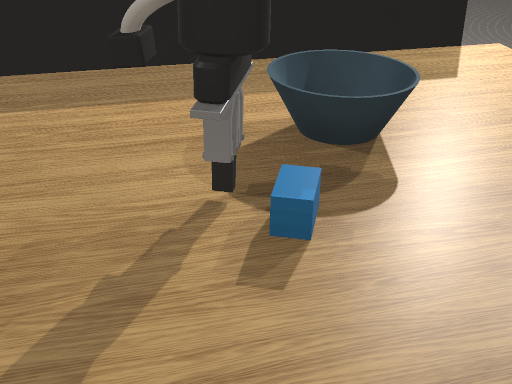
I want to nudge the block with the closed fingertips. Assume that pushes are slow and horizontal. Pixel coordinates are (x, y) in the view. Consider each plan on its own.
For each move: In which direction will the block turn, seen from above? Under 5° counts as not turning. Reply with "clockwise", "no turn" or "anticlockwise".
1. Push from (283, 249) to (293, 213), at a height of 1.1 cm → no turn
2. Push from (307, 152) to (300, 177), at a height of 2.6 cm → no turn
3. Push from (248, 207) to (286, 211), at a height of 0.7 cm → no turn
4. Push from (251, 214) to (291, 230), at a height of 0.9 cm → anticlockwise
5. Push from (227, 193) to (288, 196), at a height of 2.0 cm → no turn
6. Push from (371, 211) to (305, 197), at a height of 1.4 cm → anticlockwise
